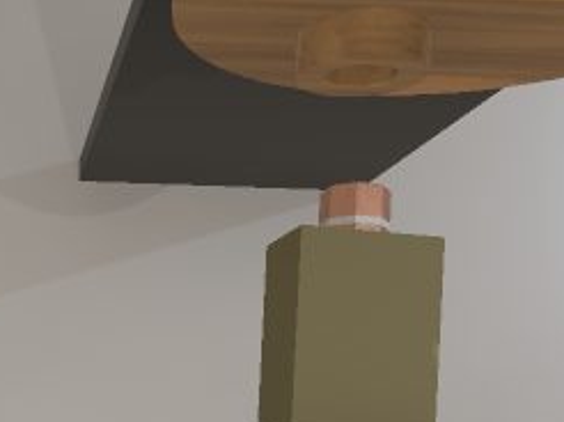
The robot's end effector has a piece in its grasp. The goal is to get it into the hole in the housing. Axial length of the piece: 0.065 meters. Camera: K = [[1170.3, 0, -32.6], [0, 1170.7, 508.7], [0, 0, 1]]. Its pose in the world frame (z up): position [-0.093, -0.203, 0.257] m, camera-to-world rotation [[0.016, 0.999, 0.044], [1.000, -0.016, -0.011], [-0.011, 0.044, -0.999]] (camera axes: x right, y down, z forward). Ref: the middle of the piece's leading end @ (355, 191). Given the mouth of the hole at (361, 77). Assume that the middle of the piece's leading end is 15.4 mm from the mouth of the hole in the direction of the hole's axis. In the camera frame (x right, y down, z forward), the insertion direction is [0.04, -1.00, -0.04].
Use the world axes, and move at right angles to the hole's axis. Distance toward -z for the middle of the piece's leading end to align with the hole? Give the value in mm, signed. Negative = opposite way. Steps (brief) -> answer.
Move to the right ≈ -0.1 mm, along [0.05, 0.95, 0.29]
Move further from the camera ≈ 5.6 mm, along [0.02, 0.29, -0.96]
z: -0.1 × 0.29 + 5.6 × -0.96 = -5.4 mm
Answer: +5.4

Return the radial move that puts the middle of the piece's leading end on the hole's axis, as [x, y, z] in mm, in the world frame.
[0.1, 1.6, -5.4]

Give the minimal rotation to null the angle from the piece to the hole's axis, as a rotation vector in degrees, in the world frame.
[0, 4, 1]

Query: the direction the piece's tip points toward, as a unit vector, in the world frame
[-1.00, 0.07, -0.06]

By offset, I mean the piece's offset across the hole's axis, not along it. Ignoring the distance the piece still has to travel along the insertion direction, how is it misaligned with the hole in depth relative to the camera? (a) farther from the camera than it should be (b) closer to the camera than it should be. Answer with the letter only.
b

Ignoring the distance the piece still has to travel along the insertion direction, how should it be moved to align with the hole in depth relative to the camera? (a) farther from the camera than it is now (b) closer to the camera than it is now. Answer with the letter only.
a

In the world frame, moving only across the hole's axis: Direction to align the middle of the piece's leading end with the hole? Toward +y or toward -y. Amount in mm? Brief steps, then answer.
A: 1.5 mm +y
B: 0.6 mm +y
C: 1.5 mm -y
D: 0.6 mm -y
Move to the right ≈ -0.1 mm, along [0.05, 0.95, 0.29]
Move further from the camera ≈ 5.6 mm, along [0.02, 0.29, -0.96]
y: -0.1 × 0.95 + 5.6 × 0.29 = 1.5 mm
Answer: A
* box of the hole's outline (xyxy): [324, 65, 398, 88]
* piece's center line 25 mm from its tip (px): (345, 398)
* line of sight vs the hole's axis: 72°
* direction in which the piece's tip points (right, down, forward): [0.06, -1.00, 0.02]
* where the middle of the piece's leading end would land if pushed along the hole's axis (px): (362, 62)
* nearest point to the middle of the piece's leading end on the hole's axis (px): (354, 202)
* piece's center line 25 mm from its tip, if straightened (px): (344, 400)
